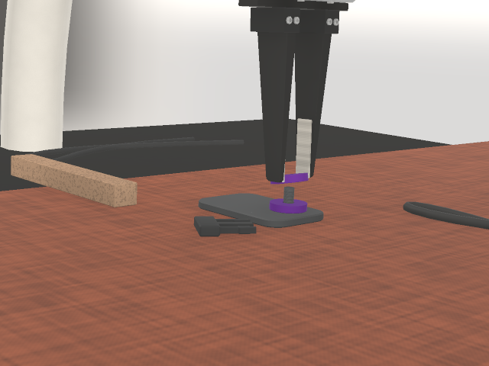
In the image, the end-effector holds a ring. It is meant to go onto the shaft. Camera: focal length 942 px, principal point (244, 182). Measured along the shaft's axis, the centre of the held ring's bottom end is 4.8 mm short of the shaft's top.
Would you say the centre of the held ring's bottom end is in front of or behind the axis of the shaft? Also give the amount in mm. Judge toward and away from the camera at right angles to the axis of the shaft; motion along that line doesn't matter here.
Unclear from this view: somewhere between 16.0 mm in front and 1.0 mm behind. A closer look or another angle would help.

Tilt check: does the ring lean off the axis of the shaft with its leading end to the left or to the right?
right

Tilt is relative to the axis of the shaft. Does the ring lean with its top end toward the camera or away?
away

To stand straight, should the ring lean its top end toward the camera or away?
toward

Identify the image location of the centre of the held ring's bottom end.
(289, 182)

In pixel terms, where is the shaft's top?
(289, 187)

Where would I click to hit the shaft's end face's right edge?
(294, 187)

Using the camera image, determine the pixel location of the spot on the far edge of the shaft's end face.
(289, 186)

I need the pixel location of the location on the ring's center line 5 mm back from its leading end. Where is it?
(288, 175)

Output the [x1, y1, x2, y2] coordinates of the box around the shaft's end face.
[284, 186, 294, 188]

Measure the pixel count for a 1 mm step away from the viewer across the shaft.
0.2

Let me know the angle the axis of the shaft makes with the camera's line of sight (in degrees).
80

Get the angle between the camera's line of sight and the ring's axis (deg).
88

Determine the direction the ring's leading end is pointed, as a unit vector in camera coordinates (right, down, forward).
[0.10, 0.99, 0.04]

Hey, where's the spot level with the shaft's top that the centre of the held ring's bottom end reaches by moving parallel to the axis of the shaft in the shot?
(289, 188)
